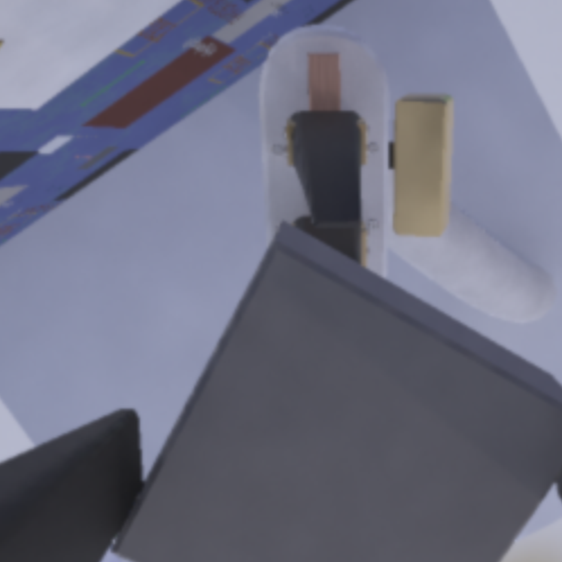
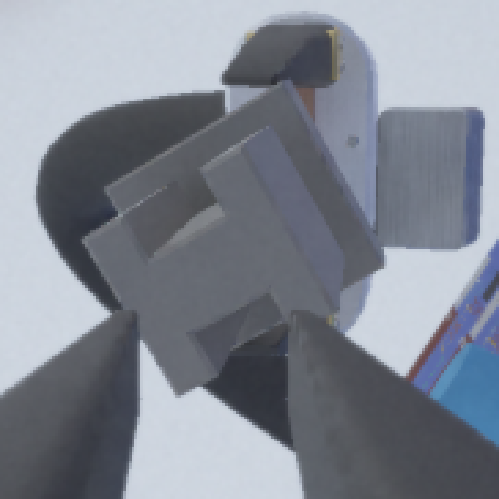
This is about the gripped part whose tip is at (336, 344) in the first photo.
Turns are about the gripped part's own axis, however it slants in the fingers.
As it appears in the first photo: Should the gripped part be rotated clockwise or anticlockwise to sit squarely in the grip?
anticlockwise
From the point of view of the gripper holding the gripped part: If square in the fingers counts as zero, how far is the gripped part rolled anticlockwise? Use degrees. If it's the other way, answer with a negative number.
-30
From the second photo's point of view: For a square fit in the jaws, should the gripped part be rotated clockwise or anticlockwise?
clockwise
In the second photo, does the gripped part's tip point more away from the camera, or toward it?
toward
